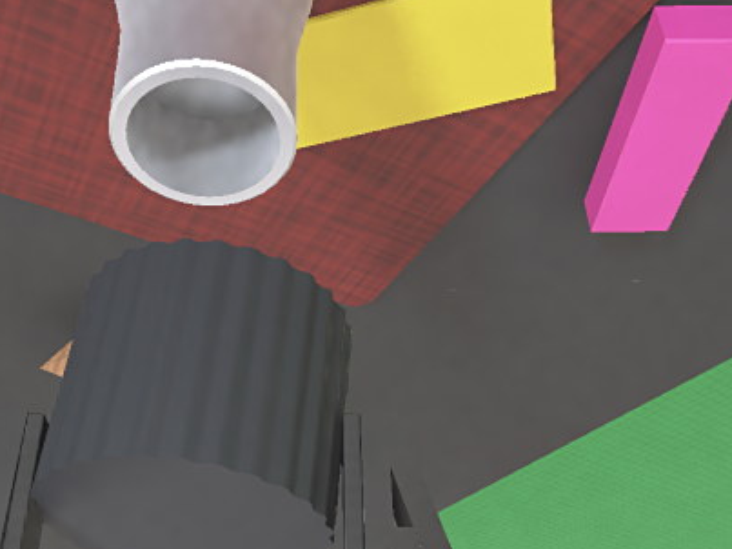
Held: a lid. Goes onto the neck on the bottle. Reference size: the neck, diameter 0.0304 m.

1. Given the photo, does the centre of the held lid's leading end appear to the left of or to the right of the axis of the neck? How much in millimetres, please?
right, 3.8 mm
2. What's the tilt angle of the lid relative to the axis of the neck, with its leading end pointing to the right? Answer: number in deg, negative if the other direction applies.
6
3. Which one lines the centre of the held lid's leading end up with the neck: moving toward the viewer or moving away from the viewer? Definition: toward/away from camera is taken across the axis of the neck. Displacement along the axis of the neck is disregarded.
away
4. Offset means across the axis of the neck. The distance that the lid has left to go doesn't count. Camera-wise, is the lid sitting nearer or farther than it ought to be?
nearer
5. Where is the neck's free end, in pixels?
(203, 141)
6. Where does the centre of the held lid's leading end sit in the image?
(219, 329)
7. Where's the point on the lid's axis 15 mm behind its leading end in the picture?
(202, 422)
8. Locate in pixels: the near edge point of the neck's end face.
(206, 66)
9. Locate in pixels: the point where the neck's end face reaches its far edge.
(201, 205)
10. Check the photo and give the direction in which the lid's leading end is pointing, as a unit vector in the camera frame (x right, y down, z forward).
[0.09, -0.87, 0.49]
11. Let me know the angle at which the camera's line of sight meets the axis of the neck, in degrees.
43 deg
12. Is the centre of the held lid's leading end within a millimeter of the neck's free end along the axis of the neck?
no
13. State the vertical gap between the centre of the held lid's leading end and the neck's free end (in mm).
39.0 mm
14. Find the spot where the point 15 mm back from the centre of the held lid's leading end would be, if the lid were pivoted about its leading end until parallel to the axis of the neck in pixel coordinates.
(214, 422)
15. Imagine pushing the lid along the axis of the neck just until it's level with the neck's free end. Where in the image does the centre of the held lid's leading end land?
(228, 131)
